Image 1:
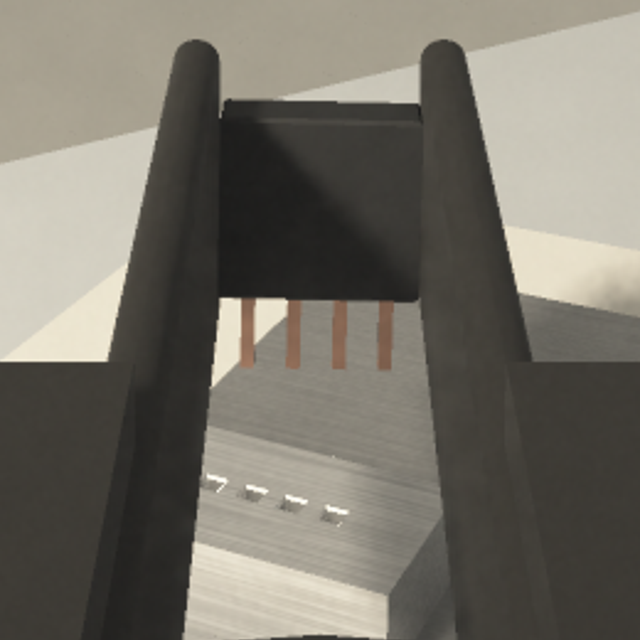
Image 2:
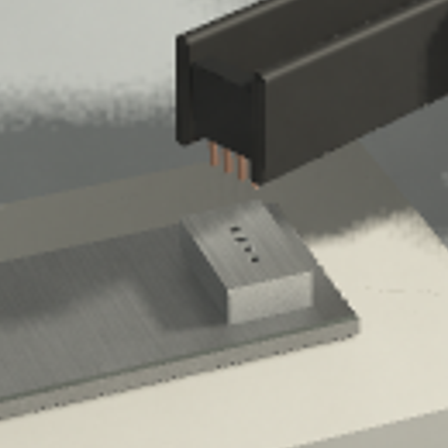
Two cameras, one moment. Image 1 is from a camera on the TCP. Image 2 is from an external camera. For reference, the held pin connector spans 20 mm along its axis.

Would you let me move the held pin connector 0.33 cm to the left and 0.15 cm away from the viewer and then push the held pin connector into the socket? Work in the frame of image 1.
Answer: Not yet. Turn the held pin connector 24 degrees clockwise, as seen from its upper end. Then make that move, and guide it straight in.
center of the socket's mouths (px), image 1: [271, 498]
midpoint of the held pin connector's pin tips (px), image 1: [315, 365]
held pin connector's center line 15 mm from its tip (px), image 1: [320, 179]
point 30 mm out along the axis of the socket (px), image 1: [275, 135]
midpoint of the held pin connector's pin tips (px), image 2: [235, 175]
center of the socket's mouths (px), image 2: [244, 243]
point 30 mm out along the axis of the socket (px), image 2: [239, 95]
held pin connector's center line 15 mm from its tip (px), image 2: [231, 100]
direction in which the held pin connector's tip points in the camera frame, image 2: [-0.01, 0.86, 0.51]
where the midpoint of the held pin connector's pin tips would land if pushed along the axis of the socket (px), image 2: [236, 233]
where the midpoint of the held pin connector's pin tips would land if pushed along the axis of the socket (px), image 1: [313, 509]
